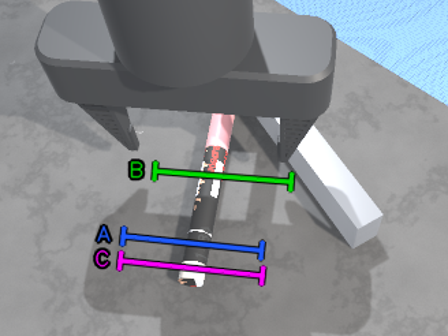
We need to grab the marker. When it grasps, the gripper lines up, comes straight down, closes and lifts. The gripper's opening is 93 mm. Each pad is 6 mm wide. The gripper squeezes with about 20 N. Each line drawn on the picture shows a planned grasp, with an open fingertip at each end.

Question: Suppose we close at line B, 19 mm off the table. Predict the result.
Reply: The fingers miss it, and close on air.
